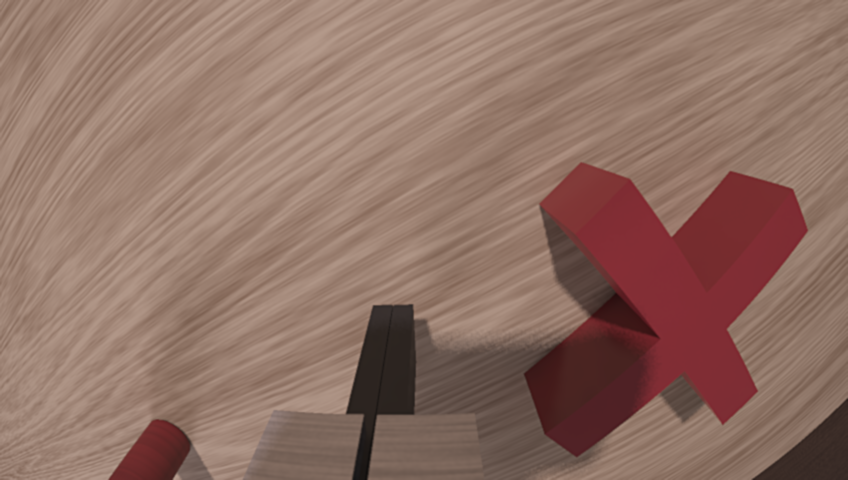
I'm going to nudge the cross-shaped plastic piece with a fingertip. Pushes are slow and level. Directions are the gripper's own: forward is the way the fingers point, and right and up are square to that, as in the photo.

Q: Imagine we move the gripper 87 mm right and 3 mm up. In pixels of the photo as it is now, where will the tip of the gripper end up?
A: (679, 305)

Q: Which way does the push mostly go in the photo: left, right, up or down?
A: right

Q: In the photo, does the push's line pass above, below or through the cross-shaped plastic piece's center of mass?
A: Through it

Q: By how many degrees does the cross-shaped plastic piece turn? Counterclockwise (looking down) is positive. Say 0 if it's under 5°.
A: 0

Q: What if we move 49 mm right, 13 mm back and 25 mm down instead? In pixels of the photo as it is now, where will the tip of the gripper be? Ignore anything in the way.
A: (567, 420)
